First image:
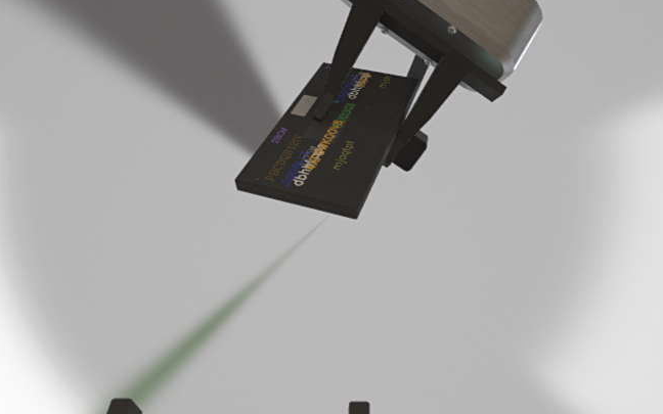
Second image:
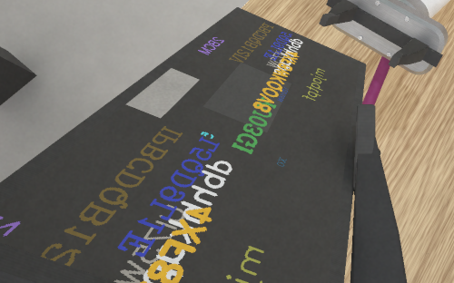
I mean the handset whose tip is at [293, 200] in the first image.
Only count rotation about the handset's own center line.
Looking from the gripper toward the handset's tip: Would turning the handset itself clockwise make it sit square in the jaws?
no
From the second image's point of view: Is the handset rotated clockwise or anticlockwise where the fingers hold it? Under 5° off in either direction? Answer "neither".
clockwise
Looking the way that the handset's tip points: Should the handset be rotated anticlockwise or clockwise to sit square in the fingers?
anticlockwise
